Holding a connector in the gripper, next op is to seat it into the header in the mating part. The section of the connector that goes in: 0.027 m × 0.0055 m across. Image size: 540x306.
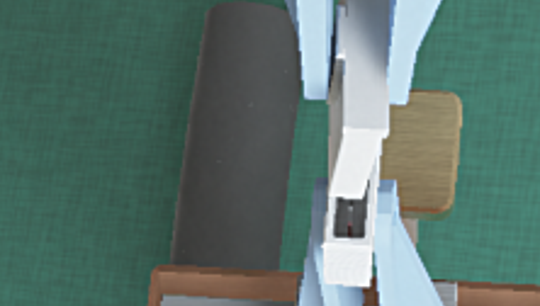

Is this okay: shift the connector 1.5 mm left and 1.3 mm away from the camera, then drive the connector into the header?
Not yet. That move goes the wrong way. Tilt the connector's back end 6° left, pivoting on its leading end. Roll it 3° clockwise, as seen from its back end. Move the connector 1.5 mm right and 1.3 mm away from the camera. Then push it straight in.

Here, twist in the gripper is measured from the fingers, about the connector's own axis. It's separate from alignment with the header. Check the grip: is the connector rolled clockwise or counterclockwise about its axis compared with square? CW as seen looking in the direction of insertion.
Counterclockwise

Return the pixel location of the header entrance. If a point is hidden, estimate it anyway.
(354, 165)

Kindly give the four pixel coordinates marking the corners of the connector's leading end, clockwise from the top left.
(331, 39), (365, 42), (362, 199), (327, 197)

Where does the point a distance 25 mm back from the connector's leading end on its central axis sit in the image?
(366, 37)

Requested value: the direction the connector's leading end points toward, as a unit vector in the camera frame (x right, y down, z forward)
[-0.11, 0.24, 0.97]

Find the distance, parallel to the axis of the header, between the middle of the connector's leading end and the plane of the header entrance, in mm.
22.0 mm

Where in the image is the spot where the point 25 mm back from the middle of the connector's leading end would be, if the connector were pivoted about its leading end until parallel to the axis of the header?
(347, 38)

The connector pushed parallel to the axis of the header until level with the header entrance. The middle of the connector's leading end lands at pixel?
(345, 172)

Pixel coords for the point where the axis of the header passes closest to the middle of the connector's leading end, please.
(356, 110)
